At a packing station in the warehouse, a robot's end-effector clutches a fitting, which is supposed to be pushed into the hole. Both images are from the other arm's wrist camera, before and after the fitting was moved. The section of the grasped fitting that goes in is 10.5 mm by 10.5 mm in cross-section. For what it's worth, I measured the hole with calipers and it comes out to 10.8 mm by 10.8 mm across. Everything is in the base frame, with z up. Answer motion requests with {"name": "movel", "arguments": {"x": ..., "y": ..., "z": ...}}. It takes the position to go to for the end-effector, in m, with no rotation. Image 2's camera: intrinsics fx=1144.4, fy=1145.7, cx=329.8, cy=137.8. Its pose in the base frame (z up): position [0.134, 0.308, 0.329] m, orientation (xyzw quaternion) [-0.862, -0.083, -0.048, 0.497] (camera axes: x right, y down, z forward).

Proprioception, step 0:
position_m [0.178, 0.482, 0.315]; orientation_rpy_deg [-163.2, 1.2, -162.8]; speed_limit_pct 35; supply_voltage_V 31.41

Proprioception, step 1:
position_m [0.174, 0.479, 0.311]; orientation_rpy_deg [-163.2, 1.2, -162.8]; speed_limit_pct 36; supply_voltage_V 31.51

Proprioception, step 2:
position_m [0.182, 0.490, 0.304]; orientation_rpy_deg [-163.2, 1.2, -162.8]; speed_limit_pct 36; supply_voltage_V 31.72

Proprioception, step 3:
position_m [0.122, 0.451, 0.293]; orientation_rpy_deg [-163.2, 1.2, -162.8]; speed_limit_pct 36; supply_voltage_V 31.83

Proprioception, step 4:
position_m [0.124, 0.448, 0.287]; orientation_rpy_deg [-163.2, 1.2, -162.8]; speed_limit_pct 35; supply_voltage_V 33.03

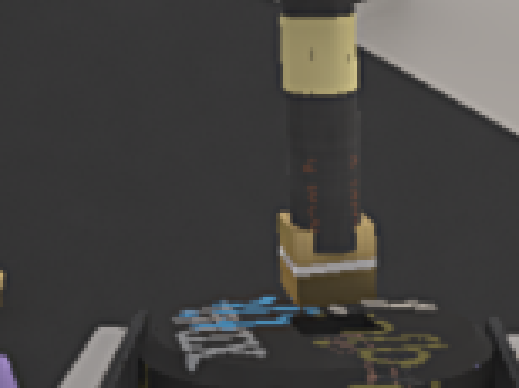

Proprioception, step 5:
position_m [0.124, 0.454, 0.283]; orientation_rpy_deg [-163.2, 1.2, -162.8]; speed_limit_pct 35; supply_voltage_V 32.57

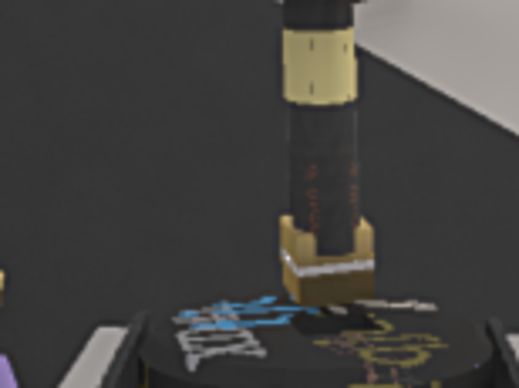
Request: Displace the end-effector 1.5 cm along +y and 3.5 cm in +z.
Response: {"name": "movel", "arguments": {"x": 0.124, "y": 0.469, "z": 0.318}}

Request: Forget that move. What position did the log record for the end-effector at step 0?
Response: [0.178, 0.482, 0.315]
